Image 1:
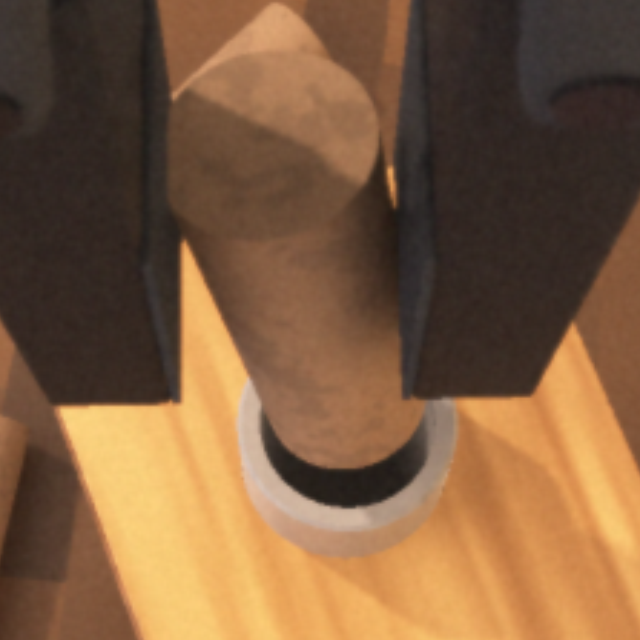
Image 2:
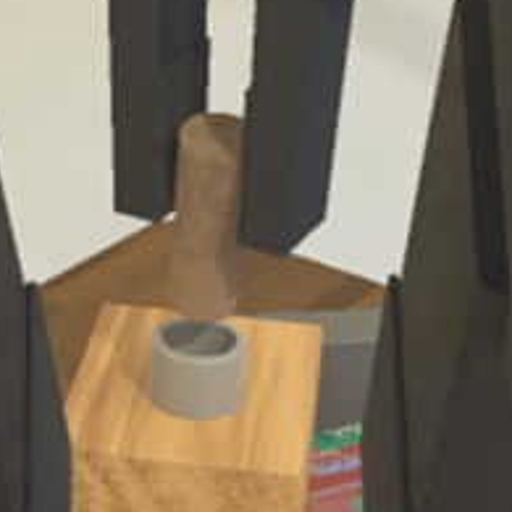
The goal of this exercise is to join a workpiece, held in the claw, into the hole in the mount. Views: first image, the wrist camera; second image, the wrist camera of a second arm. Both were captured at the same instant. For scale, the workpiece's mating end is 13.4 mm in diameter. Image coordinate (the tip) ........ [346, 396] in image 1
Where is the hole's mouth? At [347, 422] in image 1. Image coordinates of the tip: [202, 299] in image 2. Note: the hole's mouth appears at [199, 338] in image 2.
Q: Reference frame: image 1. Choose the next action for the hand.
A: Swing the workpiece's upper end 9° right and 12° down in the image, pivoting on its tip. Then guide it straight in.
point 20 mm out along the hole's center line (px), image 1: [353, 356]
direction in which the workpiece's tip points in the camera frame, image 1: [0.15, 0.46, 0.87]
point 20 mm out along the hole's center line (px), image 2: [204, 239]
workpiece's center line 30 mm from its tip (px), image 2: [218, 167]
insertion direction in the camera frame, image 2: [-0.06, 0.81, 0.59]
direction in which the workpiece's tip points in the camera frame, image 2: [-0.11, 0.63, 0.77]
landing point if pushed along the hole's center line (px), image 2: [200, 338]
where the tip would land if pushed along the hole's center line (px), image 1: [344, 420]
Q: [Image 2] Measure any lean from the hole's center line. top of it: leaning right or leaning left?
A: right
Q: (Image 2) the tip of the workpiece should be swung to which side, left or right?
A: right
